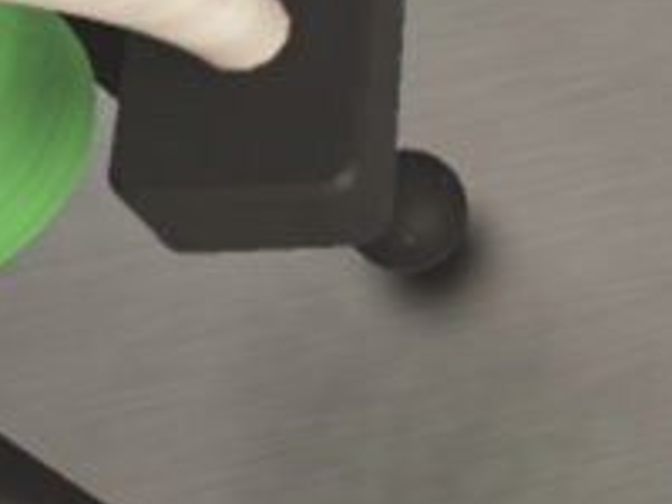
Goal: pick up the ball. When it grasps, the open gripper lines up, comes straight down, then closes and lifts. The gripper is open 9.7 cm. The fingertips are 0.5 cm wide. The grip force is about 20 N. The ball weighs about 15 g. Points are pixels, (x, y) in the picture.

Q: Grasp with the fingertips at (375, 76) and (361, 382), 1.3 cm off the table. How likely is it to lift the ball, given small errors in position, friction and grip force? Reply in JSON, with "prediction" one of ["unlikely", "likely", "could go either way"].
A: {"prediction": "could go either way"}
